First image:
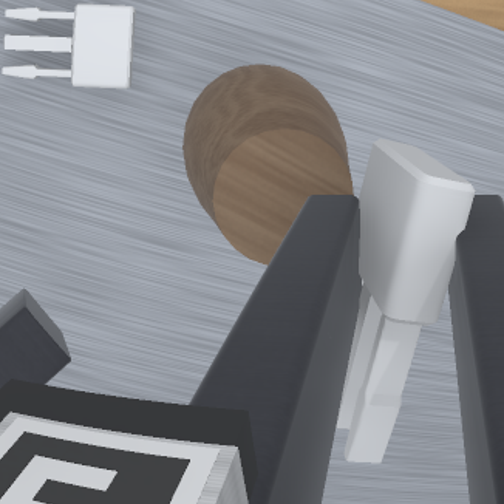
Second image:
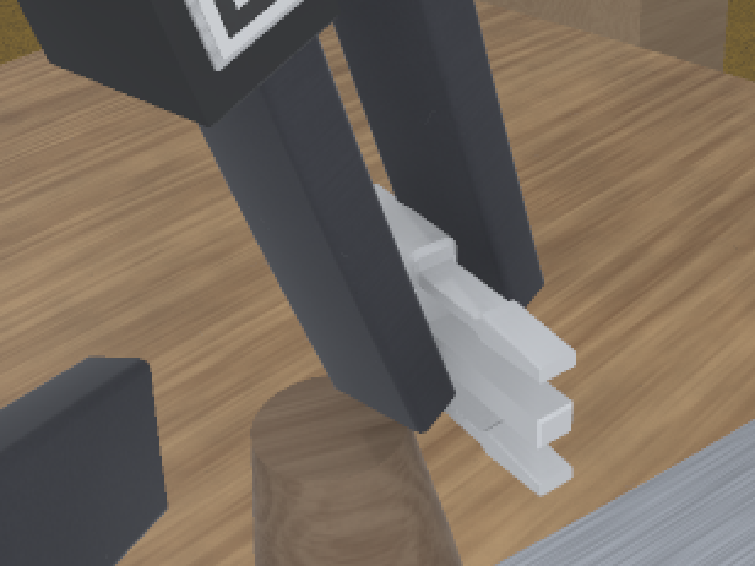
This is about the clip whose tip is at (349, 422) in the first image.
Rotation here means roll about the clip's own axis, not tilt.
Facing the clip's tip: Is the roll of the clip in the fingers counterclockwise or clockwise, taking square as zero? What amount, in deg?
Clockwise, 18°
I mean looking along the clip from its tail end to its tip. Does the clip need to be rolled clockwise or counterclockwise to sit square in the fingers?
Clockwise
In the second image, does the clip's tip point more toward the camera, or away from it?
Toward
